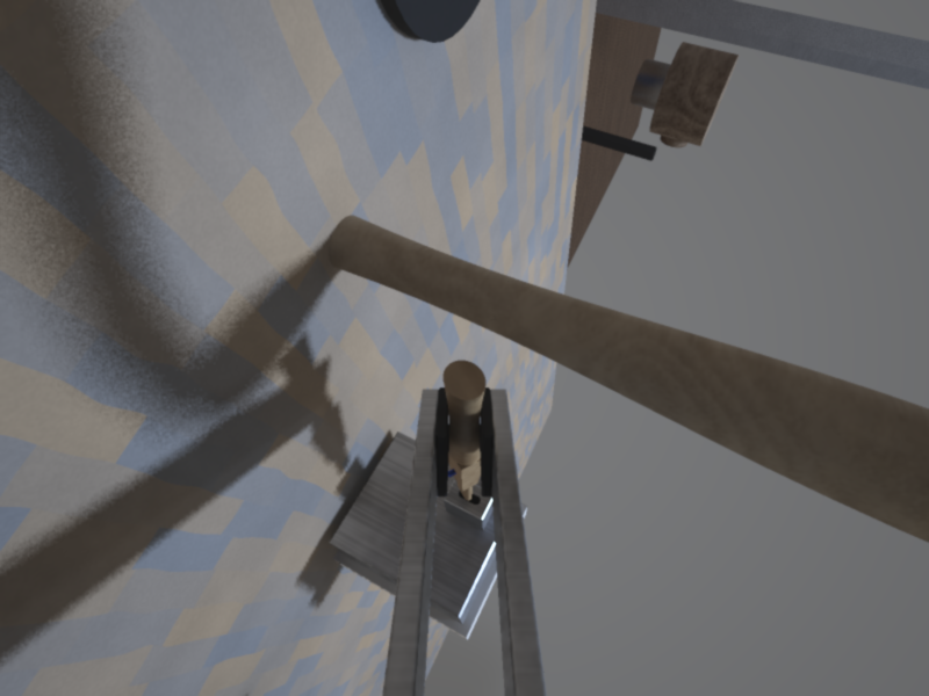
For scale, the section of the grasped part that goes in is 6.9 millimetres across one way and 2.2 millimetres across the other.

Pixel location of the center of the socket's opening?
[469, 496]

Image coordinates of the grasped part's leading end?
[464, 492]

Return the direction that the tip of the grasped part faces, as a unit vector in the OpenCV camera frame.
[0.00, 0.58, 0.82]

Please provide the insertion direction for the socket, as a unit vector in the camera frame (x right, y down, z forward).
[0.04, 0.51, 0.86]

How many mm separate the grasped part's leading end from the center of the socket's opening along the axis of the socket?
2.3 mm

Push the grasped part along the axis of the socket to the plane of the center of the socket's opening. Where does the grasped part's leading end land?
[464, 494]

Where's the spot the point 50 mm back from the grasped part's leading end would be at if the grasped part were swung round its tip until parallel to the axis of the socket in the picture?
[456, 431]

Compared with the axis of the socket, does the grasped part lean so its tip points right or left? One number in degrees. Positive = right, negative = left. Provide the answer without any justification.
-3

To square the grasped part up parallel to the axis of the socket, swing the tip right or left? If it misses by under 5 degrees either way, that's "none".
none

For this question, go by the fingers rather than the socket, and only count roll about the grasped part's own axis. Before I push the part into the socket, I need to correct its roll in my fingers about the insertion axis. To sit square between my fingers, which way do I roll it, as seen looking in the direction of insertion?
Clockwise

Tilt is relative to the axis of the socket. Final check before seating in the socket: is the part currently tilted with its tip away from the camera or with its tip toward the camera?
It is tilted with its tip 4° toward the camera.

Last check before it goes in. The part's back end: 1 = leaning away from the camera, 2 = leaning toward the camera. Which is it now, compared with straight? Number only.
1

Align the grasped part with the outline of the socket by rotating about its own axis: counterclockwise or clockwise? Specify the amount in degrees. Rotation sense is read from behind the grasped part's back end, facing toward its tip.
Counterclockwise, 33 degrees

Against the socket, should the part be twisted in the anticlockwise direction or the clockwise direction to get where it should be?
anticlockwise

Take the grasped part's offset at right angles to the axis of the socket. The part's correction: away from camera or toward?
Toward the camera.

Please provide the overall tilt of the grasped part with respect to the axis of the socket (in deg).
5 degrees
